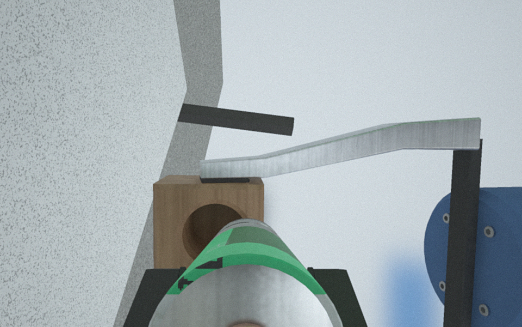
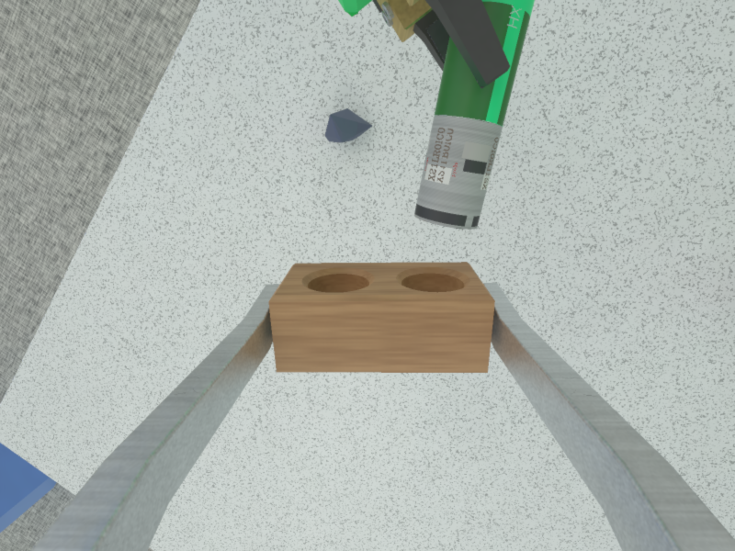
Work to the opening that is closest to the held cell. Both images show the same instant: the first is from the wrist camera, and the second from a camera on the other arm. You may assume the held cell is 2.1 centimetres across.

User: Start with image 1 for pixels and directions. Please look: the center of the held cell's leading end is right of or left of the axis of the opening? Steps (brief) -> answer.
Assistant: Leading end at [247, 254], opening at [214, 237]
Gap along the axis ≈ 24.0 mm
Pushed straight in, it lands at [245, 232]
Its miss has a component of 30.4 px right
Scale that way ≈ 2.81 px/mm
Offset = 30.4 / 2.81 = 10.8 mm
=> right
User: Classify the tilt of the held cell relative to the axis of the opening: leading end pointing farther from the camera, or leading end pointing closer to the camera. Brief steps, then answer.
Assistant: If it were straight, the held cell would be seen about 19° from end-on
It's seen about 8° from end-on
Its back end leans 19 - 8 = 11° closer to the camera, so its leading end points farther from the camera
=> farther
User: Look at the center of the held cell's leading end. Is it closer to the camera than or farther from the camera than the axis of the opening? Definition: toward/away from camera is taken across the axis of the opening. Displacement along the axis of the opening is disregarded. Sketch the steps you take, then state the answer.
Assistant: Image 1: leading end at [247, 254], opening at [214, 237]
Image 2: leading end at [445, 221], opening at [432, 278]
Let g be the gap along the axis, d the offset away from image 1's camera, and s the offset to the right in image 1
s ≈ 10.8 mm
In image 1 it looks 2.8 mm out along the axis: 0.28 g + 0.95 d - 0.14 s = 2.8
In image 2 it looks 18.9 mm out along the axis: 0.94 g - 0.02 d - 0.34 s = 18.9
Solving: g = 24.0 mm, d = -2.5 mm
=> closer
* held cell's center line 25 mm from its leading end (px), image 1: [246, 271]
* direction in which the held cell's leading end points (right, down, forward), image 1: [-0.03, 0.10, 0.99]
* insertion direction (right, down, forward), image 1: [-0.06, -0.08, 1.00]
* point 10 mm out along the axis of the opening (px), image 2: [433, 253]
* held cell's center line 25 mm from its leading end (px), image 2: [462, 143]
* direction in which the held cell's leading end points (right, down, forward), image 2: [-0.16, 0.94, 0.32]
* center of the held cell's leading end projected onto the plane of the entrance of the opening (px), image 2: [441, 289]
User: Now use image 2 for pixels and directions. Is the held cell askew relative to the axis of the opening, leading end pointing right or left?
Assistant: left
